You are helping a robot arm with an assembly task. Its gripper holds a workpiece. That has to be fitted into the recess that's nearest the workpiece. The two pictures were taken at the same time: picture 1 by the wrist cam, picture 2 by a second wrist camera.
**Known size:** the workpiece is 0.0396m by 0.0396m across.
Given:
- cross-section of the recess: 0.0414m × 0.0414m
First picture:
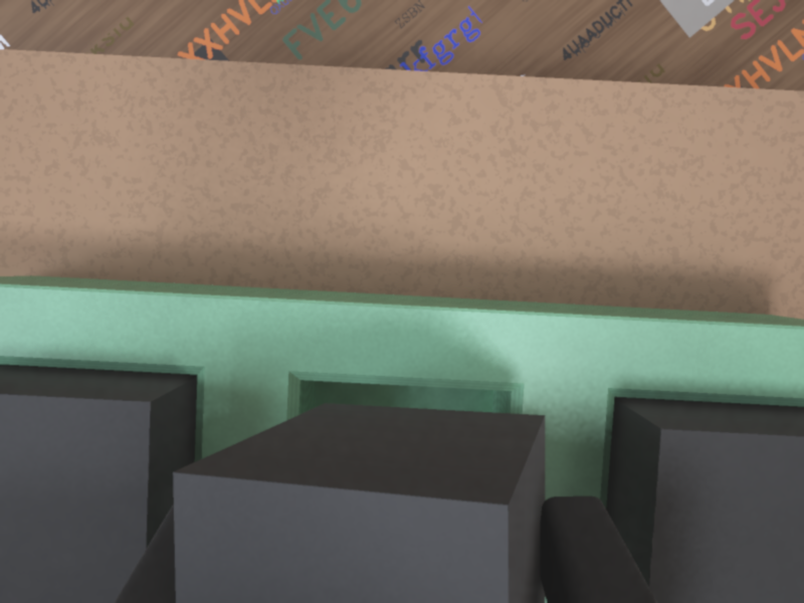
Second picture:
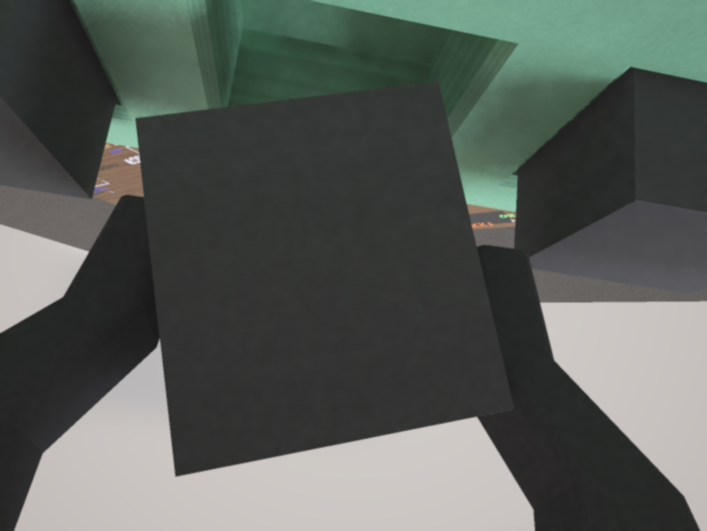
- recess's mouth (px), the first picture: [400, 492]
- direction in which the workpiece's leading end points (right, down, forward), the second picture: [-0.18, -0.96, 0.19]
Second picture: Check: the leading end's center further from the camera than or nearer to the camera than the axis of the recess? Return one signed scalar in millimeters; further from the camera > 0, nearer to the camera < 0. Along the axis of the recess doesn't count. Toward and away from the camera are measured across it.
0
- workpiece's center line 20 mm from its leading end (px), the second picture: [314, 277]
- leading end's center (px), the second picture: [294, 159]
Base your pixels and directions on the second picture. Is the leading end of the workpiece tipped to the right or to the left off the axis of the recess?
left
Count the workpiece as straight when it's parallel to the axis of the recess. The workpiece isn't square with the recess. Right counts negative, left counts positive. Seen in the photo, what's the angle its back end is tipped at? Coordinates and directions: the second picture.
-17°
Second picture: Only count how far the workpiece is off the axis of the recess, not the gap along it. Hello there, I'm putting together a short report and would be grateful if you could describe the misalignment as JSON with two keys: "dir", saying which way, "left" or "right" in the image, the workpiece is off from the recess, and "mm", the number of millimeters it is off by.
{"dir": "left", "mm": 5}
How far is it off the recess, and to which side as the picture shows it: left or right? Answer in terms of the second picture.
5 mm to the left
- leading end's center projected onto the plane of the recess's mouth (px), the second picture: [304, 92]
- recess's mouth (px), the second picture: [335, 98]
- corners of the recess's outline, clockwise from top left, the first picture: [298, 381], [513, 393], [499, 601], [289, 590]
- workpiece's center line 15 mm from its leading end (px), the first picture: [404, 556]
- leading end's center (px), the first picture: [429, 520]
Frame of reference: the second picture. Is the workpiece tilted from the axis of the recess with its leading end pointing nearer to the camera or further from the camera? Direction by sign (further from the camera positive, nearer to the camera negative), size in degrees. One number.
-1
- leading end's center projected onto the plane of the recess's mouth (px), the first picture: [427, 495]
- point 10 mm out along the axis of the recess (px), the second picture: [328, 152]
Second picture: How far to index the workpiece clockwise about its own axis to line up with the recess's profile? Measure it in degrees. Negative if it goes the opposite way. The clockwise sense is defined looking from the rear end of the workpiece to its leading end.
4
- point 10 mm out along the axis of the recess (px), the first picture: [399, 512]
